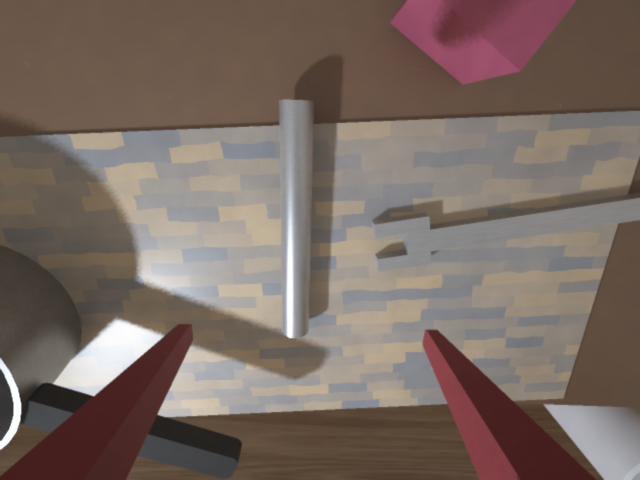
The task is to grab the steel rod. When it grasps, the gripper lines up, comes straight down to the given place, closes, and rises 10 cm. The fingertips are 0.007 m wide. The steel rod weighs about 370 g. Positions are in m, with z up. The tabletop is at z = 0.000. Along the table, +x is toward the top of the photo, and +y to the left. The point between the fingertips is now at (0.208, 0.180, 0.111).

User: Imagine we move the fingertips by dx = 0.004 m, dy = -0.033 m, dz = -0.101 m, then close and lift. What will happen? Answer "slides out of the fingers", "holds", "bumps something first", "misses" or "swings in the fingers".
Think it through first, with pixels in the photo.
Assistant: Open fingertips: (297, 228) and (423, 232)
Their height above the table: 0.010 m
Way in: a finger hits the steel rod at (295, 228).
Answer: bumps something first
